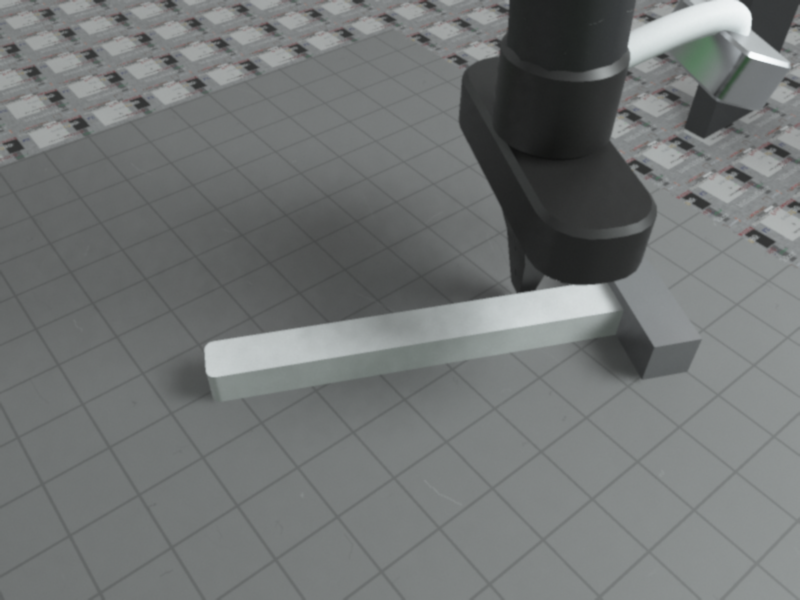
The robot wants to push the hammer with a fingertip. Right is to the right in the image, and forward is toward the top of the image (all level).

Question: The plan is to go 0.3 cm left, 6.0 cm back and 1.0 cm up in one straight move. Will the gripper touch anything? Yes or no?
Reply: Yes
